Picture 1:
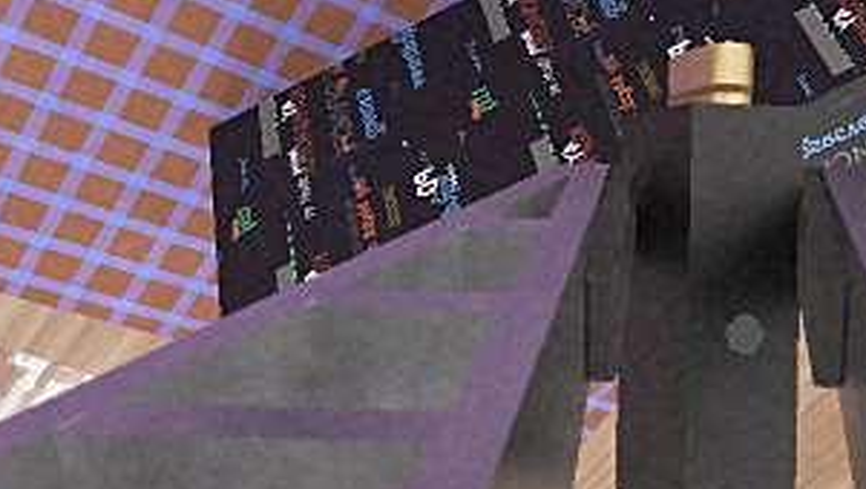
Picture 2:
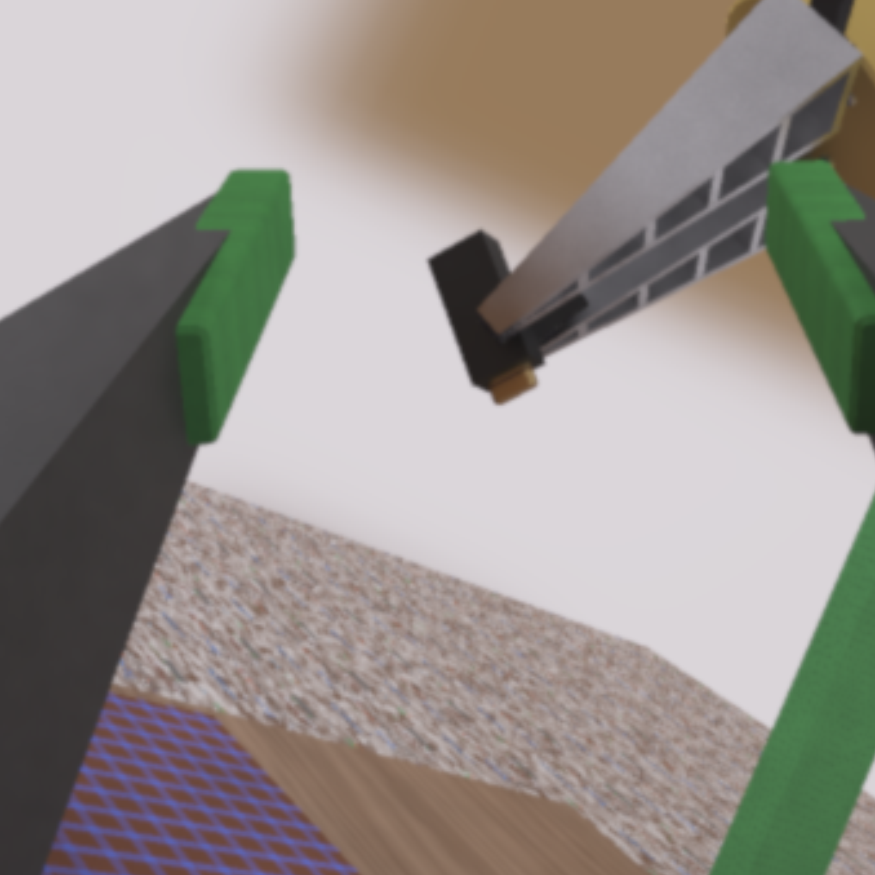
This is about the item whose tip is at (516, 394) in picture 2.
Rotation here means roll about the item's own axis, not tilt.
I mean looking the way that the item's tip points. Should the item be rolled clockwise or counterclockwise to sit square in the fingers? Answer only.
Counterclockwise

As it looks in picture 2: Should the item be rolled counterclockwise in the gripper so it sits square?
No

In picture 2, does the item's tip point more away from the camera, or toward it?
Toward
